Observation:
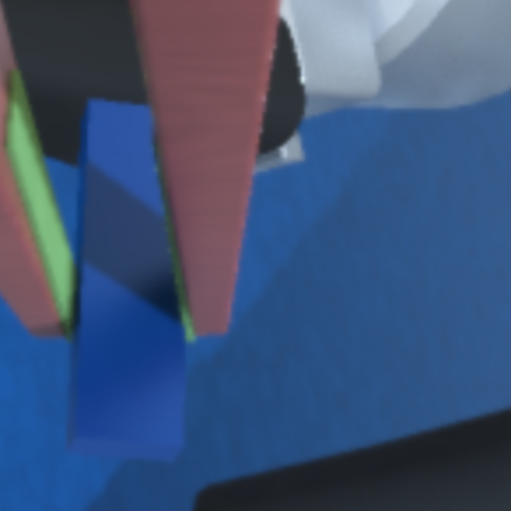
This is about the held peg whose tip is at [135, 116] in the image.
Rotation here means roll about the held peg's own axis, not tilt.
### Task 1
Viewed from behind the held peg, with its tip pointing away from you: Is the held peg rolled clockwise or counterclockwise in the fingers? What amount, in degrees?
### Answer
Clockwise, 17°
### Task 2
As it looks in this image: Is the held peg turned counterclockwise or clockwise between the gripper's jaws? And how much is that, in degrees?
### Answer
Clockwise, 17°
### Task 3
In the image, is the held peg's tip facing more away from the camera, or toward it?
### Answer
Away
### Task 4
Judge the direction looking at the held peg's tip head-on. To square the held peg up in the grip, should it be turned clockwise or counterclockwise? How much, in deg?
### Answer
Clockwise, 17°
